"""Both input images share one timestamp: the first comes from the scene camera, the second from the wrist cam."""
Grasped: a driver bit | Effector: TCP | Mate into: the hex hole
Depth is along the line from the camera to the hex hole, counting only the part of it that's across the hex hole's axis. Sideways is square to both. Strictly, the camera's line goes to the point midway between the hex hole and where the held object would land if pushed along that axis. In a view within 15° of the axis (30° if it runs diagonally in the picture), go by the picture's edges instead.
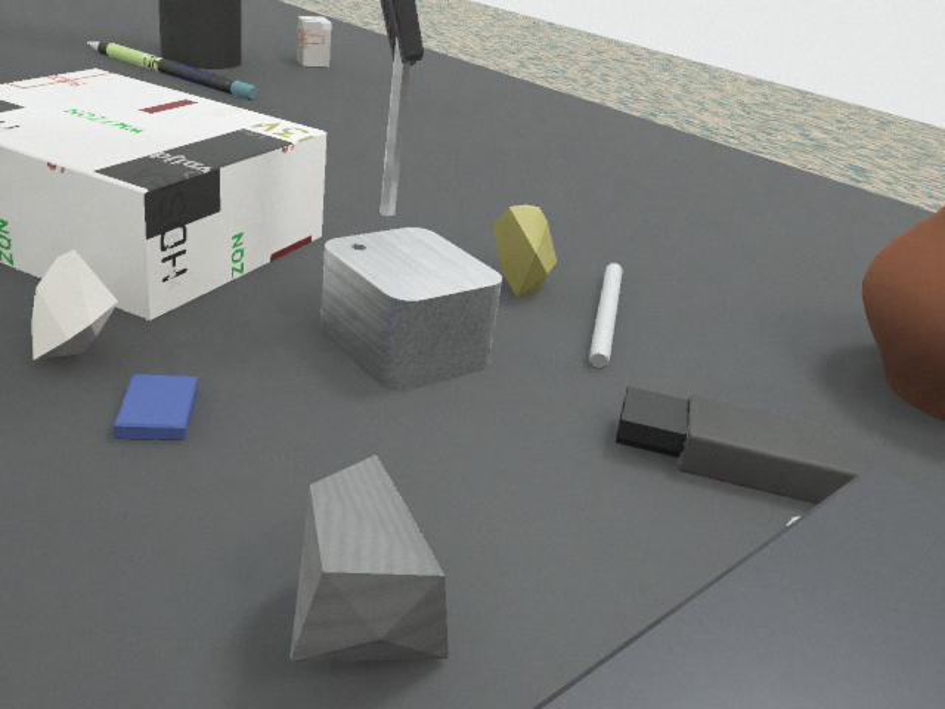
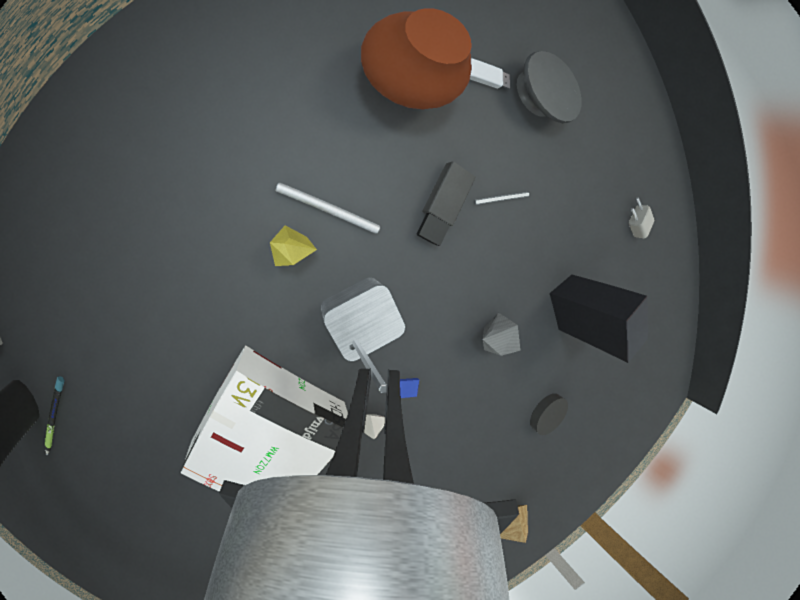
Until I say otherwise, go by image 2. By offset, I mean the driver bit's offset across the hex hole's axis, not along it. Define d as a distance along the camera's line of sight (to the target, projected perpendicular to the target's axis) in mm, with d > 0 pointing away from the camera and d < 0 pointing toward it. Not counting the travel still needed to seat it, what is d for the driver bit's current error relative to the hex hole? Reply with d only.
-6.9
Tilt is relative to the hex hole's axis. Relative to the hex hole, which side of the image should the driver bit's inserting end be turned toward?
Right
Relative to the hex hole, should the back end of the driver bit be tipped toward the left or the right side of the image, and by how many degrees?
Toward the left side, 2 degrees
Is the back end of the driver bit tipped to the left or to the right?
right
